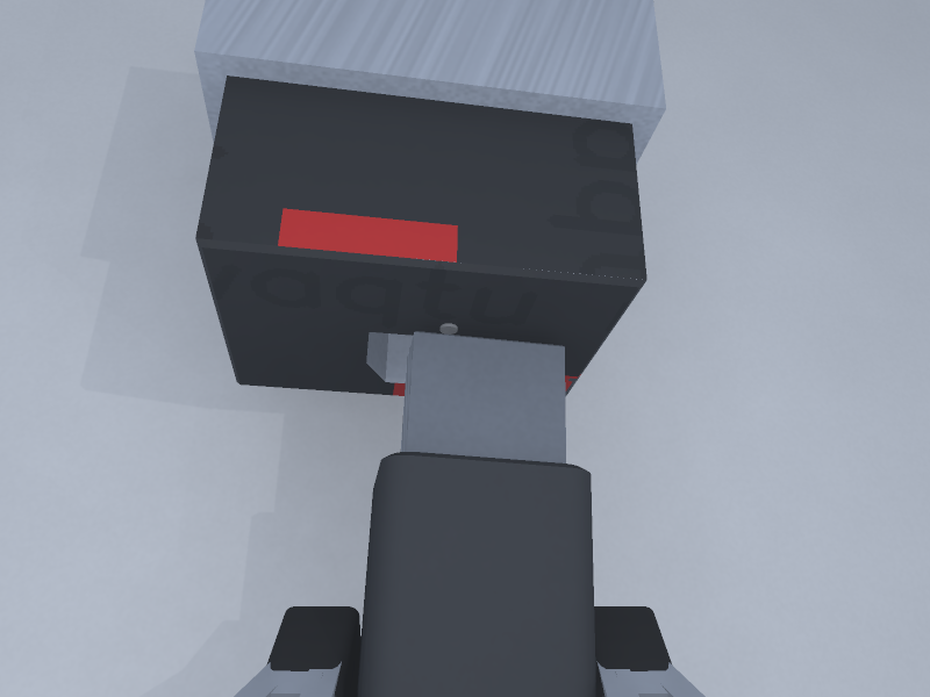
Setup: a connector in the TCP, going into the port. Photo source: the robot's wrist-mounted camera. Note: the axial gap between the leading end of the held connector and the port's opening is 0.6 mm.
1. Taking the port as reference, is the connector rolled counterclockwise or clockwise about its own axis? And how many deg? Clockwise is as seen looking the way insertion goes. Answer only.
1° clockwise
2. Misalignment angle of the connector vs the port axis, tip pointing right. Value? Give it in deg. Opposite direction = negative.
1
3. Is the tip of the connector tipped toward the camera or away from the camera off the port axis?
toward
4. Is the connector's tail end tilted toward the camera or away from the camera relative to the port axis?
away
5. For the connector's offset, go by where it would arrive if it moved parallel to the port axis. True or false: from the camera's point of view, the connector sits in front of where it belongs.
True
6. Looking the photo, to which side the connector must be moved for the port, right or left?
Left
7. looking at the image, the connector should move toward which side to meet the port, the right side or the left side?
the left side
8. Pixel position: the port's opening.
[438, 363]
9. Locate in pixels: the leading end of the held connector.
[479, 359]
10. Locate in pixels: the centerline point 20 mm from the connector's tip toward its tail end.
[474, 523]
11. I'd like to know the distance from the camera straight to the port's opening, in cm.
10.0 cm
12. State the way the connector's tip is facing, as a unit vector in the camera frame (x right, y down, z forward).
[0.03, -0.92, 0.38]
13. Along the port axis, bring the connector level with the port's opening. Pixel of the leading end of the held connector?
[479, 355]
